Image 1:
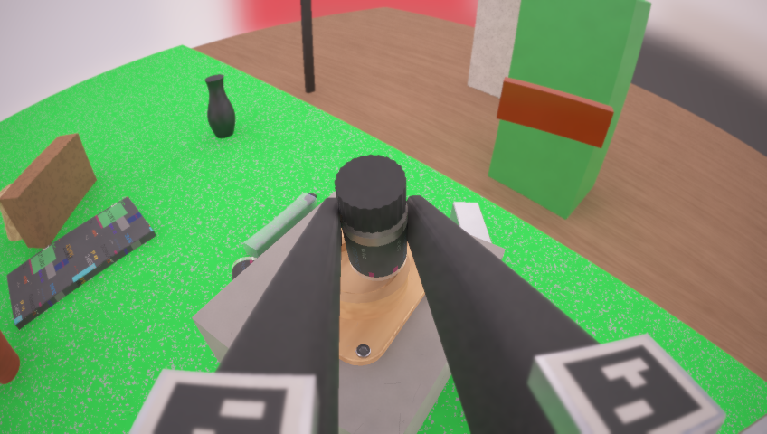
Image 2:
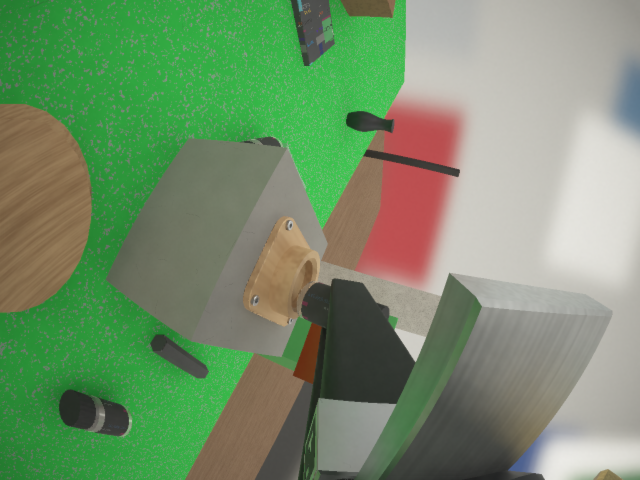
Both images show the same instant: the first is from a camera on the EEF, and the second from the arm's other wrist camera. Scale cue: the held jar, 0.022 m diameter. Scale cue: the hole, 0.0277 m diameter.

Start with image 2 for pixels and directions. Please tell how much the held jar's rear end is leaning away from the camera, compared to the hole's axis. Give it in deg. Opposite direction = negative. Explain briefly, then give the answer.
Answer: Leading end at [306, 298]
10 mm back along its center line: [321, 304]
If it were straight, that would be at [323, 304]
The difference has a component of 1.2 px closer to the camera
At about 0.46 px/mm, that's 1.2 / 0.46 = 2.6 mm
Its rear end leans asin(2.6 / 10) = 15° that way, so its leading end points farther from the camera
Answer: -15

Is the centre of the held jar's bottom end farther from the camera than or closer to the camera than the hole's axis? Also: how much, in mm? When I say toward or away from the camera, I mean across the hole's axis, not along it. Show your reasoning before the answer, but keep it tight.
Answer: Image 2: leading end at [306, 298], hole at [305, 285]
Image 1: leading end at [378, 257], hole at [358, 262]
Let g be the gap along the axis, d the offset away from image 2's camera, and s the offset downward in image 2
s ≈ 6.7 mm
In image 2 it looks 3.2 mm out along the axis: 0.95 g + 0.33 d - 0.01 s = 3.2
In image 1 it looks 1.6 mm out along the axis: 0.67 g + 0.67 d - 0.32 s = 1.6
Solving: g = 2.3 mm, d = 3.3 mm
Answer: 3.3 mm farther

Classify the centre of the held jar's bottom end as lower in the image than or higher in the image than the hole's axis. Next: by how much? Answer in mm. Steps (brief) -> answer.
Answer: Leading end at [306, 298], hole at [305, 285]
Gap along the axis ≈ 2.4 mm
Pushed straight in, it lands at [302, 297]
Its miss has a component of 12.0 px down in the image
Scale that way ≈ 1.8 px/mm
Offset = 12.0 / 1.8 = 6.7 mm
Answer: 6.7 mm lower
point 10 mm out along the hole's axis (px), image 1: [358, 243]
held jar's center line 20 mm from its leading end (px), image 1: [375, 228]
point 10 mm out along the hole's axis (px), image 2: [321, 291]
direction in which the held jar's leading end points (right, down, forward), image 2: [-0.81, -0.20, 0.55]
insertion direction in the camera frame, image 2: [-0.91, -0.26, 0.32]
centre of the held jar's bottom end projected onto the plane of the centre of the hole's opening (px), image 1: [377, 261]

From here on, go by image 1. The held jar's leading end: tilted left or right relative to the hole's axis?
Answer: right

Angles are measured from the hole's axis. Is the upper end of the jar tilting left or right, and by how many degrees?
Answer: Left, 4 degrees
